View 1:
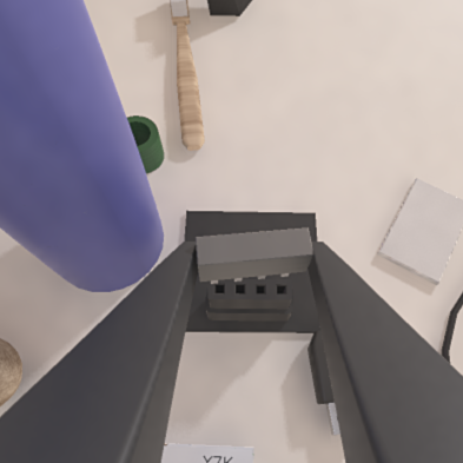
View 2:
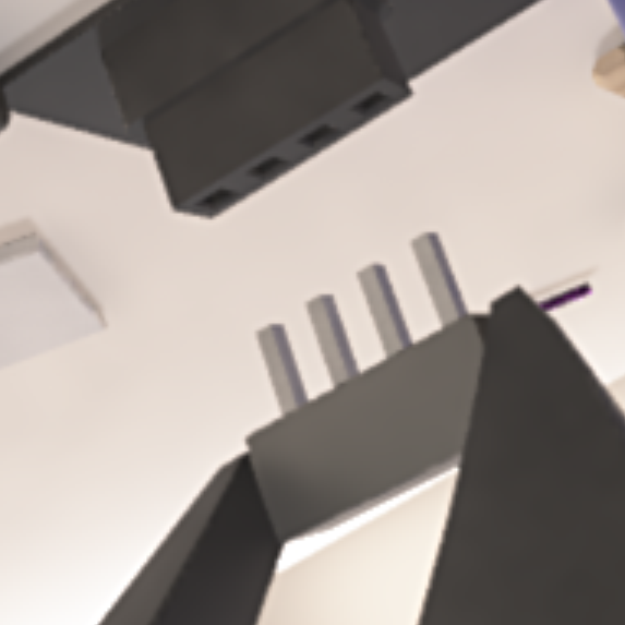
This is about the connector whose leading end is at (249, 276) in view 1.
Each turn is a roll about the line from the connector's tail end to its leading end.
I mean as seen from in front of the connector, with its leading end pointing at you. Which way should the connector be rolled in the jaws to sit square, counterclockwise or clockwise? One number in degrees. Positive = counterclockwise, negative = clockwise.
7.6
